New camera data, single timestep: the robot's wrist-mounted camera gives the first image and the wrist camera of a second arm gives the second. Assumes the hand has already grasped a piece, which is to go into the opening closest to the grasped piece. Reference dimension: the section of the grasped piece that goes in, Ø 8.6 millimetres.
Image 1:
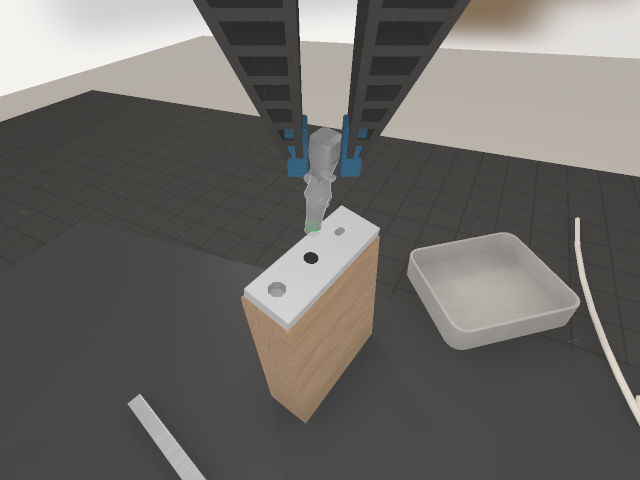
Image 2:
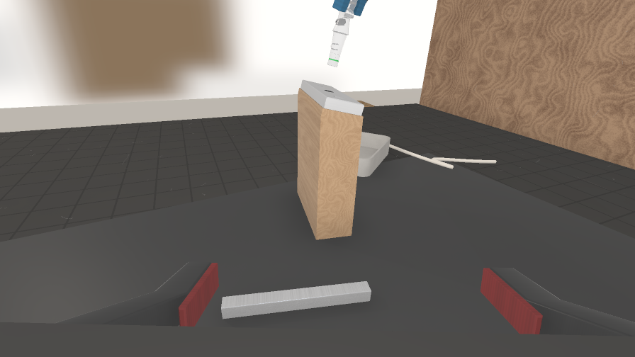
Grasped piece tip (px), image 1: (312, 231)
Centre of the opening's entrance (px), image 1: (311, 257)
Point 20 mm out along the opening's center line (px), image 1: (314, 234)
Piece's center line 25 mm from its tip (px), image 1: (317, 196)
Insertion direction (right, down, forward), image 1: [-0.12, 0.66, 0.74]
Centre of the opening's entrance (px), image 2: (328, 91)
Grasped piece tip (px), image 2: (332, 66)
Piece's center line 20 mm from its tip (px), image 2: (338, 40)
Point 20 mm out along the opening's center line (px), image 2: (334, 67)
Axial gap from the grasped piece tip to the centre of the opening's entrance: 20.4 mm
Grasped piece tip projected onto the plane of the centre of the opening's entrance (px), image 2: (326, 90)
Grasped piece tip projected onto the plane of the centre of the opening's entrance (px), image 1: (308, 255)

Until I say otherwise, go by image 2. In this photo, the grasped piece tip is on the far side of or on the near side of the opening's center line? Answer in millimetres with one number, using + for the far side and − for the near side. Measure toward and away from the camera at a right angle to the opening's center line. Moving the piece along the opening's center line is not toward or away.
0.1
